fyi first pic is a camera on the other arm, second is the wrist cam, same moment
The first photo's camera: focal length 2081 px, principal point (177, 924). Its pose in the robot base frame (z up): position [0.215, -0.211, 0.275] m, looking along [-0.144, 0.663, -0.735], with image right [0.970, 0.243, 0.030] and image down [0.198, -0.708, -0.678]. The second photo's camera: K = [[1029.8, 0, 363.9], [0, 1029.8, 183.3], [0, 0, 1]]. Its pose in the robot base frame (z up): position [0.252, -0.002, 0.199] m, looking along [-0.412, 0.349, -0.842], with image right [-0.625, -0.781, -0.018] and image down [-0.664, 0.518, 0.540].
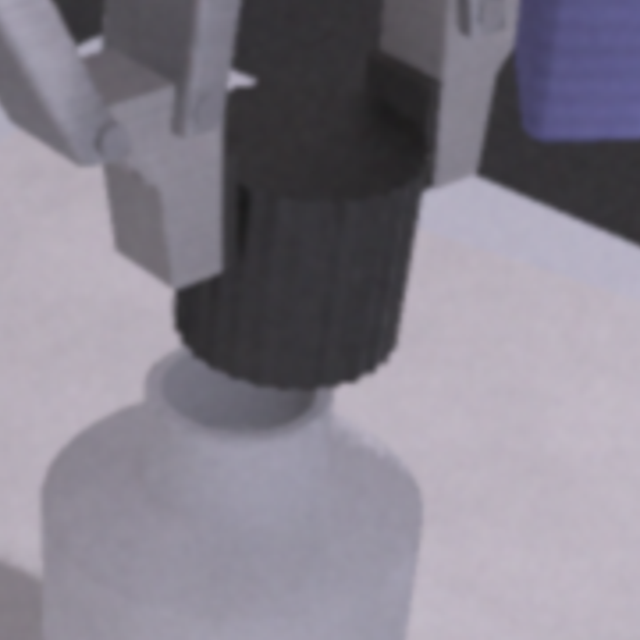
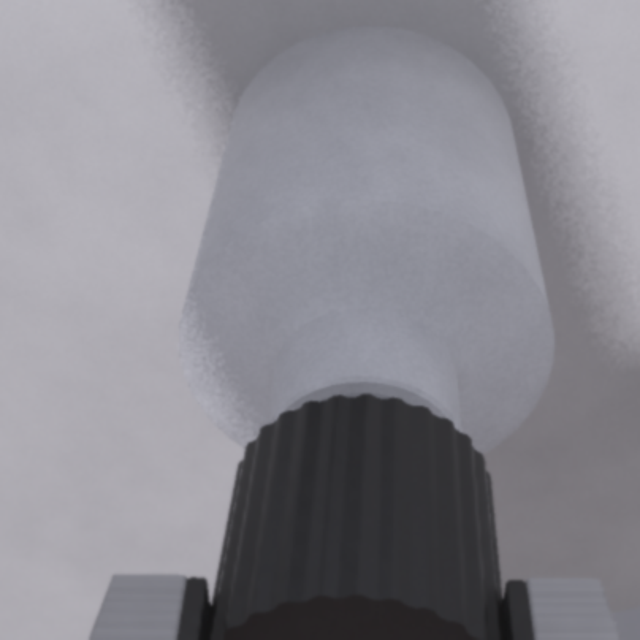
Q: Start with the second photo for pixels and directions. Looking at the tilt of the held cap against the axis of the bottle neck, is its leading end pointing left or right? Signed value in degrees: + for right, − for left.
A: 1.0
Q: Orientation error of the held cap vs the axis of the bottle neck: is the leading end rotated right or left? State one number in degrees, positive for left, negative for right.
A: -1.0
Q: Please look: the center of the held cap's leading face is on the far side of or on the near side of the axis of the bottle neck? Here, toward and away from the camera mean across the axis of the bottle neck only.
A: Near side
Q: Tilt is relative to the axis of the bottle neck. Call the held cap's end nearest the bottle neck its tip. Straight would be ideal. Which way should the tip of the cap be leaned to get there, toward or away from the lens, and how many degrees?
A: Toward the lens, 2.5°
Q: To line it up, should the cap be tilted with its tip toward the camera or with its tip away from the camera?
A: Tilt it 2.5° with its tip toward the camera.
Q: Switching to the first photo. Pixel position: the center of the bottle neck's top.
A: (238, 387)
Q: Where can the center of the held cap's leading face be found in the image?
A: (285, 325)
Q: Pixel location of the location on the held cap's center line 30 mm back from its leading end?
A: (308, 139)
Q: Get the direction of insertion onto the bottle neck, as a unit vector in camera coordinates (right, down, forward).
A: [-0.03, 0.68, 0.73]
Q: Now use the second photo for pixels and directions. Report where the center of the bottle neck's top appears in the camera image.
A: (363, 452)
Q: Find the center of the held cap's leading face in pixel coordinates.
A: (363, 491)
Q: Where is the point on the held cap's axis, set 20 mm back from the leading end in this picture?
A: (357, 619)
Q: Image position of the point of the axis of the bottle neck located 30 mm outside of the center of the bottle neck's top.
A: (359, 627)
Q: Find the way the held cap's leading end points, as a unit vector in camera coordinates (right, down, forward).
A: [0.03, -0.50, 0.86]
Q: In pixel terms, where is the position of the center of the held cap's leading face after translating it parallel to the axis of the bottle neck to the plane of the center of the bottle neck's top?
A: (365, 403)
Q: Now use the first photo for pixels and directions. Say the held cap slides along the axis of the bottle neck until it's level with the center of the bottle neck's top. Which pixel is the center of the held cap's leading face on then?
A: (278, 418)
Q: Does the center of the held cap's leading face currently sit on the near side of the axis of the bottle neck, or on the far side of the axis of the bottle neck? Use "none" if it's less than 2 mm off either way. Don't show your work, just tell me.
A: Near side
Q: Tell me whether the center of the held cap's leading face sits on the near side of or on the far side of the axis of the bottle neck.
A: Near side
